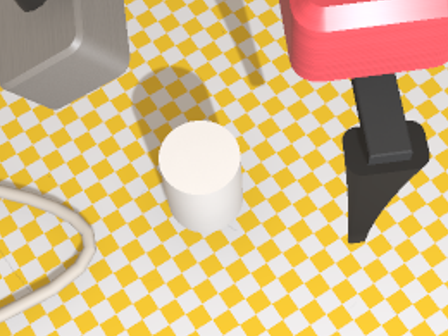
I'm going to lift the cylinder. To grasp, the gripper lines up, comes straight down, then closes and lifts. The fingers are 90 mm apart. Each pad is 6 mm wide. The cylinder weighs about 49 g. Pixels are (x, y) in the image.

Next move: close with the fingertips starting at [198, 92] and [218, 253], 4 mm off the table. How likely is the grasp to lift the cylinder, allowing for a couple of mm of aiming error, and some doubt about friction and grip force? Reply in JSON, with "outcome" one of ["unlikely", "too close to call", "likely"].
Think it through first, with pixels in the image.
Way in: clear.
The fingers overlap it by 44 mm from their tips.
Width at the pads: 37 mm
Once gripped, the pads press on it head-on.
Weight: about 49 g
Center of mass: [202, 178], 3 mm horizontally from the middle of where it's gripped
The pads can hold that.
Answer: {"outcome": "likely"}
